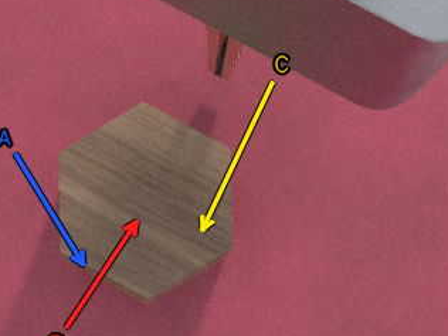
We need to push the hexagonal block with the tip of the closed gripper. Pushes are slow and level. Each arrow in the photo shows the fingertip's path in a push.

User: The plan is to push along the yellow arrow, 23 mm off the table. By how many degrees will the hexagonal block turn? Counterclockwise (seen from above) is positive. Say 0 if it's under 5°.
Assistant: -29
